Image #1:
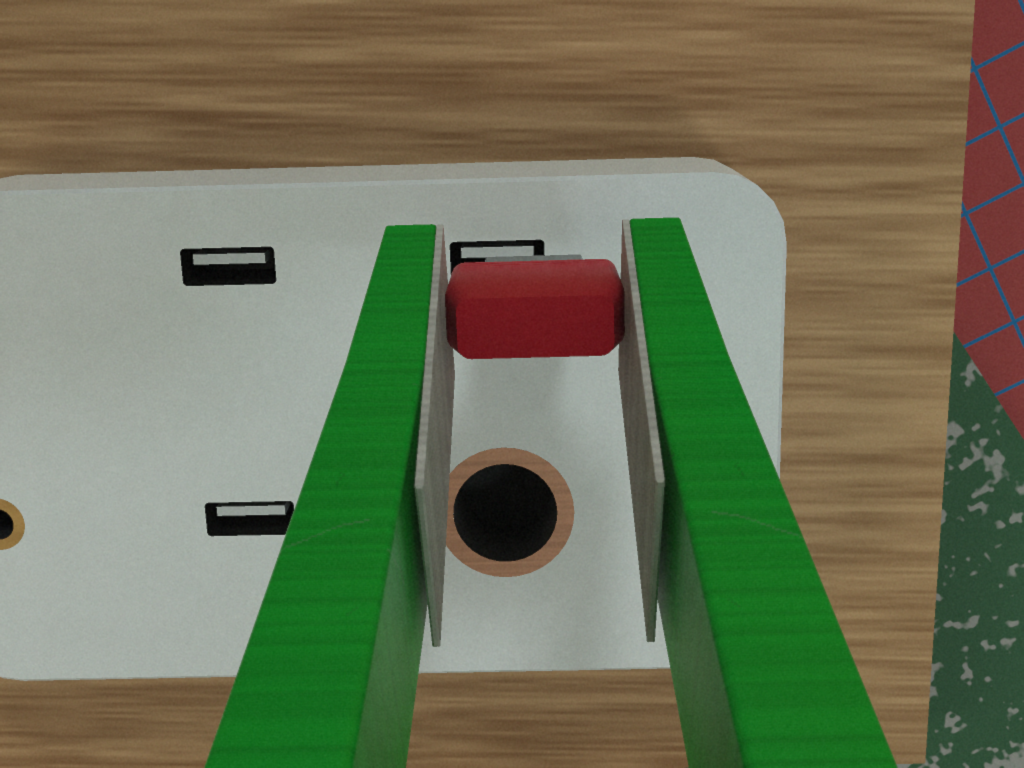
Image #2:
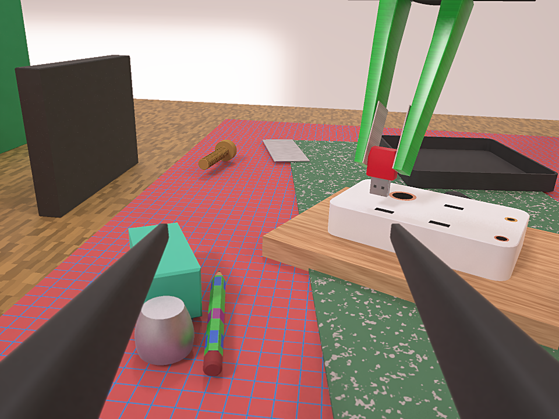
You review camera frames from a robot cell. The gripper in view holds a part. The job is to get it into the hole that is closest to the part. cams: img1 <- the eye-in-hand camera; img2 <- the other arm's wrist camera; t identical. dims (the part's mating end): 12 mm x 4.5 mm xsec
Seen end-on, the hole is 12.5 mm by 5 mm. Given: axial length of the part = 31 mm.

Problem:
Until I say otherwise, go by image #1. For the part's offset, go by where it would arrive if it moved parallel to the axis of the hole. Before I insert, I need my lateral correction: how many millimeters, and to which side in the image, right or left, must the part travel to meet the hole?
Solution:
4.8 mm, left
